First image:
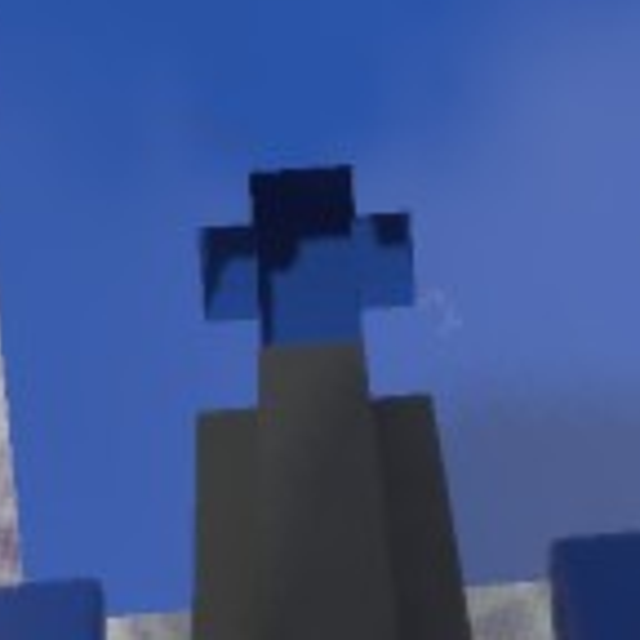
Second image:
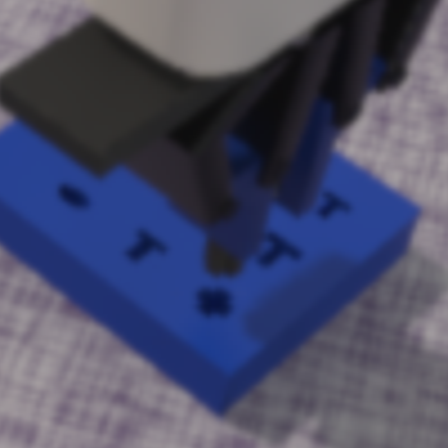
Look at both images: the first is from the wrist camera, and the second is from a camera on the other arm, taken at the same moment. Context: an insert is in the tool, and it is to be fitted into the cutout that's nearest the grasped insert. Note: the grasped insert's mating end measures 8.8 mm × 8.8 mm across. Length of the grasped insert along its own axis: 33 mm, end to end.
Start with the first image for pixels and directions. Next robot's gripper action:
It's lined up and straight, so slide it straight in.
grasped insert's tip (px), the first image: (317, 444)
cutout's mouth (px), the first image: (307, 267)
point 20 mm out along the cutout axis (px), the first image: (328, 563)
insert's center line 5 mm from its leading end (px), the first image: (323, 528)
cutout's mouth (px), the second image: (214, 301)
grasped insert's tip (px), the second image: (222, 265)
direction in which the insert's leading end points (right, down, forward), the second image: [-0.06, 0.55, 0.83]
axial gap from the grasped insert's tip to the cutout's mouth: 12.9 mm
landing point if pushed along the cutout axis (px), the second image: (214, 302)
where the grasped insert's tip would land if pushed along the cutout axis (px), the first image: (305, 268)
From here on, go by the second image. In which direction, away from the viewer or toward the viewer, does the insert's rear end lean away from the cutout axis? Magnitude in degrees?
toward, 0.1 degrees
